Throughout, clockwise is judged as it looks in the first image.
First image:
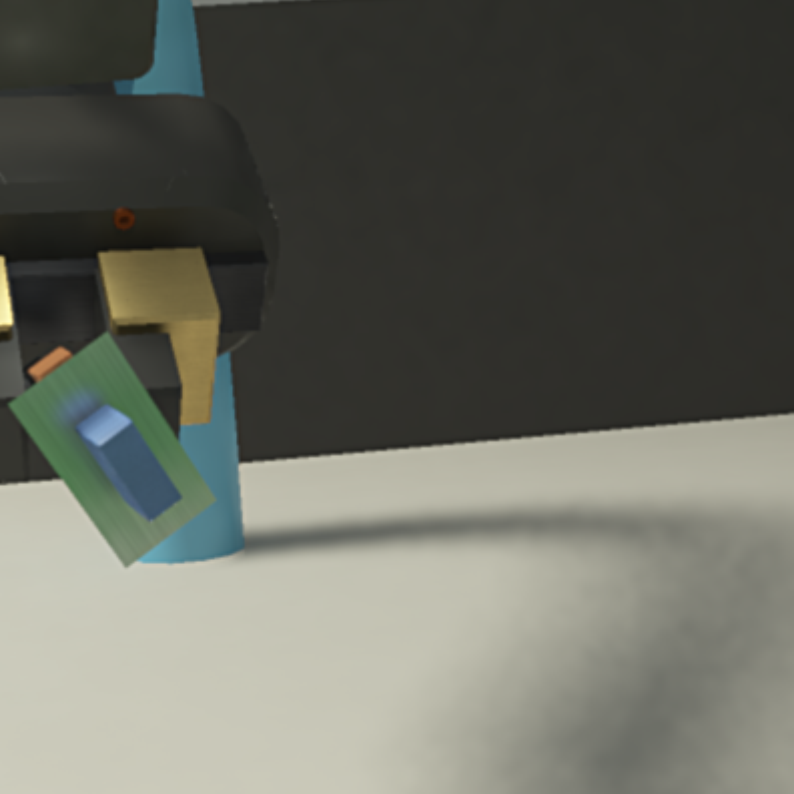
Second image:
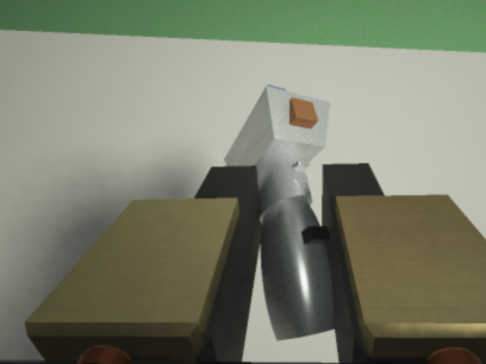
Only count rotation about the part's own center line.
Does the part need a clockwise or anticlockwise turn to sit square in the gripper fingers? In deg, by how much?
Clockwise, 31°
